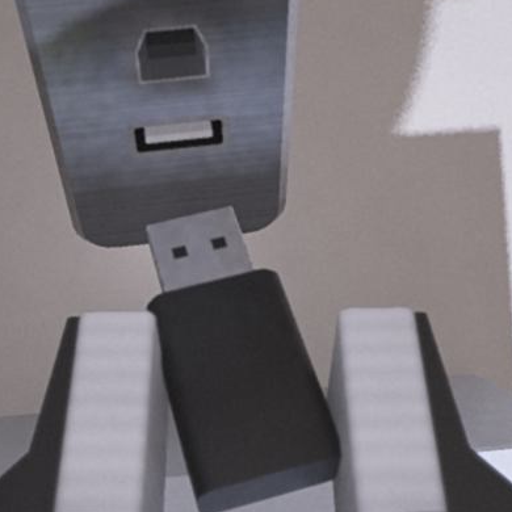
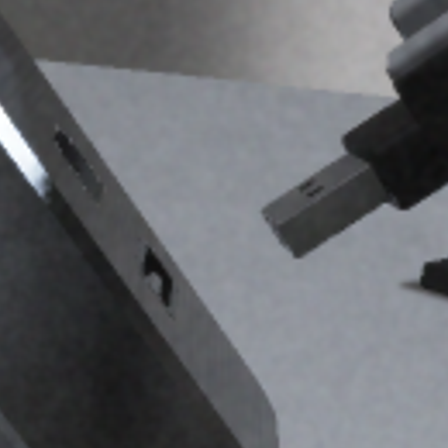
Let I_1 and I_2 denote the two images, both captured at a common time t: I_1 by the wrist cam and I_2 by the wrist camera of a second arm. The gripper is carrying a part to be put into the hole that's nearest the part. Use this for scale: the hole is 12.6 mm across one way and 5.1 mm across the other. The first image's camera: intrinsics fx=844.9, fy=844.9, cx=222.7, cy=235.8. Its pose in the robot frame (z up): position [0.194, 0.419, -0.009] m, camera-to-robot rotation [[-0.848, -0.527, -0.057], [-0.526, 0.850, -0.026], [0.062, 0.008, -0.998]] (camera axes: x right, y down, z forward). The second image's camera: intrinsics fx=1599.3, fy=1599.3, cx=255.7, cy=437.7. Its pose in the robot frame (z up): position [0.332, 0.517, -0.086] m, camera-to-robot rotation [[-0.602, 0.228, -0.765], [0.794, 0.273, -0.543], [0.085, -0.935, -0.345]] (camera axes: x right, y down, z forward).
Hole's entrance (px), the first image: x=179, y=136
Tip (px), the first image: x=189, y=224
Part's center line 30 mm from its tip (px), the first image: x=252, y=422
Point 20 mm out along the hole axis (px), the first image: x=193, y=246
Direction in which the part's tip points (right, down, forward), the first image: [-0.27, -0.78, 0.57]
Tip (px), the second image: x=277, y=234
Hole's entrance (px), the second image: x=157, y=276
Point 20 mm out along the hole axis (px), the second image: x=309, y=176
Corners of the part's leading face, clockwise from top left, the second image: x=259, y=209, x=275, y=225, x=297, y=261, x=279, y=242
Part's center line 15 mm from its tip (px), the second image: x=393, y=159
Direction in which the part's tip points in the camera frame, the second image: [-0.84, 0.54, 0.03]
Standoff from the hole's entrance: 13.6 mm
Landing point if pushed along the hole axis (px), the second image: x=175, y=301
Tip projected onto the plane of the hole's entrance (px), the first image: x=180, y=152
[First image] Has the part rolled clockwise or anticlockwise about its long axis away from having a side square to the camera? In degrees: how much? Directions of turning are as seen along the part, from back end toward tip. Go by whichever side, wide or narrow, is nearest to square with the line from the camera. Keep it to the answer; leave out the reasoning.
Clockwise, 7.4°
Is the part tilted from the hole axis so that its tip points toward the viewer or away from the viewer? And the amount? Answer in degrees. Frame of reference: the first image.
Toward, 2.1°
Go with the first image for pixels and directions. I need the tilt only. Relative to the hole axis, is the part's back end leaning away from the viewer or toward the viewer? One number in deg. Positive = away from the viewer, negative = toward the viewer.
2.1
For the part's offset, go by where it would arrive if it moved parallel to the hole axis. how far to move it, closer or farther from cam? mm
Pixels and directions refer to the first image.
closer, 3.4 mm
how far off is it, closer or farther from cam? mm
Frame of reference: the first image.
farther, 3.4 mm
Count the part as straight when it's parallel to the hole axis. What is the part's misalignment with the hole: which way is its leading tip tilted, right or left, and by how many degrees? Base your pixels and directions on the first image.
Left, 8.2 degrees
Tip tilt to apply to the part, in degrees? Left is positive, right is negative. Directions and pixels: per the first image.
-8.2°
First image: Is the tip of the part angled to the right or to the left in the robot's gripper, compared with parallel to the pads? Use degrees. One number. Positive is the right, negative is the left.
-15.6
